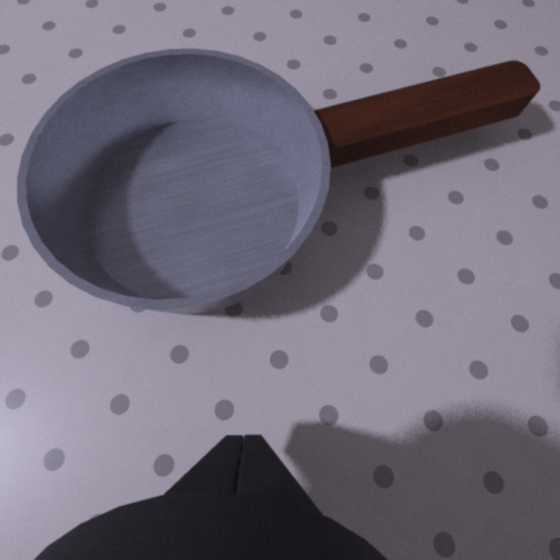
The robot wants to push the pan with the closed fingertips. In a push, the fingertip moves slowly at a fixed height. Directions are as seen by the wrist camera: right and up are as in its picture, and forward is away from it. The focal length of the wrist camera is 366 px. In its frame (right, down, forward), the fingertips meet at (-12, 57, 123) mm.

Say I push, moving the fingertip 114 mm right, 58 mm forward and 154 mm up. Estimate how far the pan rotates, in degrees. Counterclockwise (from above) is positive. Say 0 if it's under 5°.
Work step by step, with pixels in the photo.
The push goes from (244, 449) to (486, 82).
In the photo, it goes mostly up.
The center of mass is at (209, 186). Projected to the push's height, it's at (205, 172).
The push's line passes right of the center of mass.
Pushing up, right of the center of mass, turns it counterclockwise.
Answer: 10

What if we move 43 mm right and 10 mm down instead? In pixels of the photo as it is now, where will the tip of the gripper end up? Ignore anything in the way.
(372, 479)

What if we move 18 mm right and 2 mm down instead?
(298, 453)
